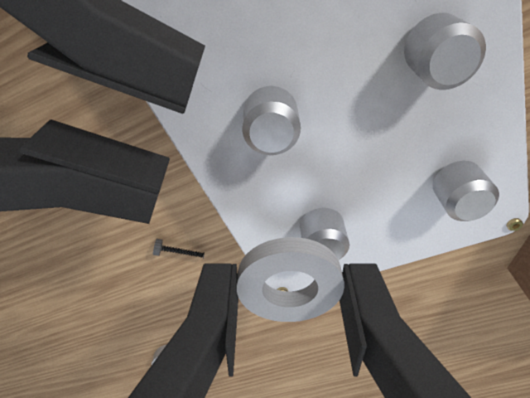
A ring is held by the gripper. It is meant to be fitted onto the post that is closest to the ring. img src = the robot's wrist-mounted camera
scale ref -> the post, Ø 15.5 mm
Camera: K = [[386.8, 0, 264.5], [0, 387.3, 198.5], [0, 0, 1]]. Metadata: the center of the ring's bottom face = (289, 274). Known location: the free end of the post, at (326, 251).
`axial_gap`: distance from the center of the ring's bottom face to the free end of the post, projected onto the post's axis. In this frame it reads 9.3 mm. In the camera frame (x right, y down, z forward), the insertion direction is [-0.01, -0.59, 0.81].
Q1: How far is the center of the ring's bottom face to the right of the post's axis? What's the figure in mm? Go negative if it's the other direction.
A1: -12.7

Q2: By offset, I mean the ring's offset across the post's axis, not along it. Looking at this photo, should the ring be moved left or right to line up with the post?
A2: It should be moved right.

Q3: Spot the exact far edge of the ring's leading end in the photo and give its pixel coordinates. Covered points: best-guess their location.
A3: (295, 305)

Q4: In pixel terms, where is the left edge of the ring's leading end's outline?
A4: (239, 279)

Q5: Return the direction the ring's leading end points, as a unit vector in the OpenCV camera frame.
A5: [0.00, -0.61, 0.79]

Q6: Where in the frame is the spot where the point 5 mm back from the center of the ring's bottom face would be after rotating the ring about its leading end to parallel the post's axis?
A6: (290, 286)

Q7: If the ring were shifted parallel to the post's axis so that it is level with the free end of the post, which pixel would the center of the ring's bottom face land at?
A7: (287, 252)
